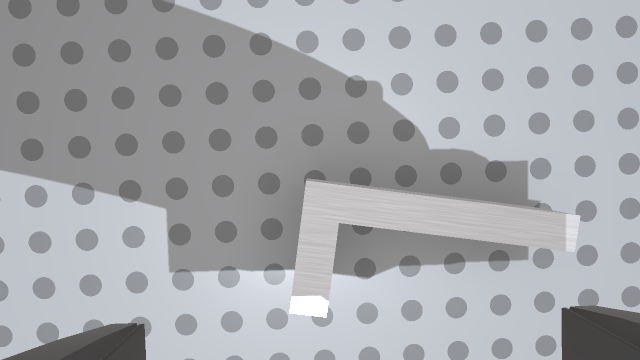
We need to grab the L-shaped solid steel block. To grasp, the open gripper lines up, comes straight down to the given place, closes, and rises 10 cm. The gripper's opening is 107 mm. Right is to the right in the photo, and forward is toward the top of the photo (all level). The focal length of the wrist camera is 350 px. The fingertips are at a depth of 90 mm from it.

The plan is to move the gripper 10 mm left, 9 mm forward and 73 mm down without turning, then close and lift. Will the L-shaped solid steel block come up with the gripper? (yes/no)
no

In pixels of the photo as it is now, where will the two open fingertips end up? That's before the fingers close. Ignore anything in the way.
[199, 252] and [429, 244]

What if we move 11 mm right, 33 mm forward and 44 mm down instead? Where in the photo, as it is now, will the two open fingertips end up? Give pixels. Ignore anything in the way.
[230, 206] and [510, 197]

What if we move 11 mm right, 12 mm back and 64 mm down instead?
[242, 302] and [483, 293]

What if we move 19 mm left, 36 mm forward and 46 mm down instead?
[151, 199] and [430, 191]
